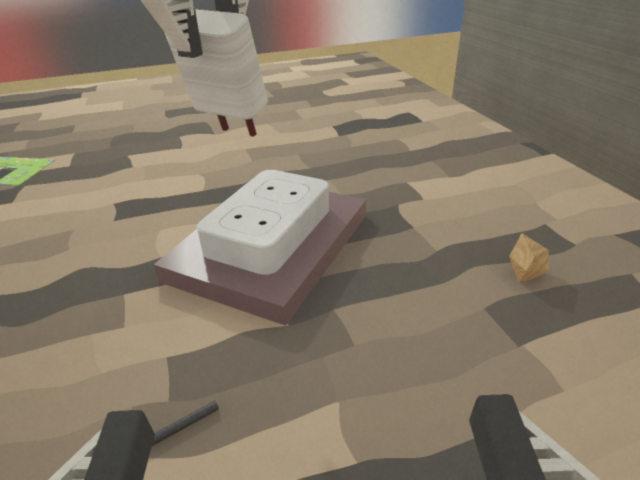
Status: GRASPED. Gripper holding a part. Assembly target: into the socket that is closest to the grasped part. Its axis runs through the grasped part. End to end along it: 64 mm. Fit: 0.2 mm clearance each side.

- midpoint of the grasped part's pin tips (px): [239, 132]
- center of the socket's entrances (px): [250, 219]
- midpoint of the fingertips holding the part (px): [212, 47]
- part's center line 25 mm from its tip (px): [227, 93]
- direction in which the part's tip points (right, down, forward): [0.12, 0.64, 0.76]
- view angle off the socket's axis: 58°
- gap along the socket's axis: 6.05 cm
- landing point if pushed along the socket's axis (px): [251, 220]
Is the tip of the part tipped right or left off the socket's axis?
right
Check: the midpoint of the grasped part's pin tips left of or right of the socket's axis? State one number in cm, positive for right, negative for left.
+0.08
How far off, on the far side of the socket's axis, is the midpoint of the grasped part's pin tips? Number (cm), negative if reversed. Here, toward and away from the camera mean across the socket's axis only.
-0.11
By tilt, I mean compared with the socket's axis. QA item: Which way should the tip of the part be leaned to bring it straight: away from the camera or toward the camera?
The tip should be leaned 13° toward the camera.
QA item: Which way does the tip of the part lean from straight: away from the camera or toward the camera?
The tip leans 13° away from the camera.
